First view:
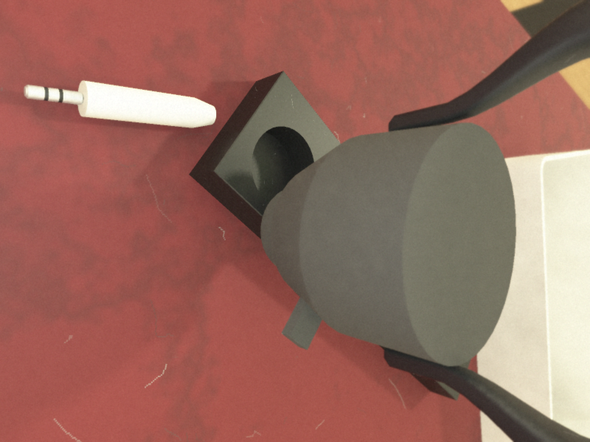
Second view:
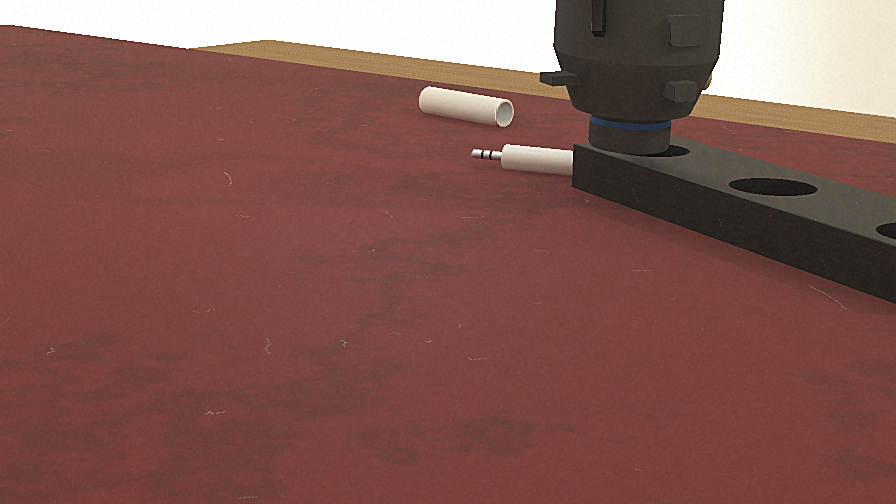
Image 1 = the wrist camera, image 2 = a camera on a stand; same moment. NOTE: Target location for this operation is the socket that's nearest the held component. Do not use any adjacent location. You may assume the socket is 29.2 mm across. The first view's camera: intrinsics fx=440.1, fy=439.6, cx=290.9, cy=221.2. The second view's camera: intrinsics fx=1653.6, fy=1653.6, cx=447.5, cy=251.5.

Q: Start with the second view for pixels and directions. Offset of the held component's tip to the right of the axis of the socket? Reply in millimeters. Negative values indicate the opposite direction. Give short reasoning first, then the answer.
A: Tip at (628, 145), socket at (650, 149)
Gap along the axis ≈ 4.8 mm
Pushed straight in, it lands at (627, 158)
Its miss has a component of 21.6 px to the left
Scale that way ≈ 2.78 px/mm
Offset = 21.6 / 2.78 = 7.8 mm
=> -7.8
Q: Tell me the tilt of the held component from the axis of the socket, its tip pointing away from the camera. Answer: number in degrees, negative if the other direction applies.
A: 2
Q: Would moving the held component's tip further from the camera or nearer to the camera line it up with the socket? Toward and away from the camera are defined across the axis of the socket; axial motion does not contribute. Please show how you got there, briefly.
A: The second view: tip at (628, 145), socket at (650, 149)
The first view: tip at (291, 229), socket at (285, 167)
Let g be the gap along the axis, d the offset away from the second view's camera, and s the offset to the right in the second view
s ≈ -7.8 mm
In the second view it looks 1.1 mm out along the axis: 0.98 g + 0.18 d = 1.1
In the first view it looks 21.2 mm across the axis (down is positive): -0.99 d - 0.16 s = 21.2
Solving: g = 4.8 mm, d = -20.2 mm
=> Further
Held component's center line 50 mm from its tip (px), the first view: (421, 240)
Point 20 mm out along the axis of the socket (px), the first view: (325, 163)
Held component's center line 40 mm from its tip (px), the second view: (637, 33)
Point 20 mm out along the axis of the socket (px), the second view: (652, 95)
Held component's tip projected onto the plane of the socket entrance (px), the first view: (282, 228)
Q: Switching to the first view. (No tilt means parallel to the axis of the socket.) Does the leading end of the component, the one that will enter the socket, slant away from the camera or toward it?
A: toward
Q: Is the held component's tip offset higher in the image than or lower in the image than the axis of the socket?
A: Lower
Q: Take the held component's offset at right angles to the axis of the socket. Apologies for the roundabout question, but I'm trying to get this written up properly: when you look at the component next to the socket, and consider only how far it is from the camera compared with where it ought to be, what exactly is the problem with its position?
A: It's too close to the camera
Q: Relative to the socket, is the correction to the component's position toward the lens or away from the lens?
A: Away from the lens
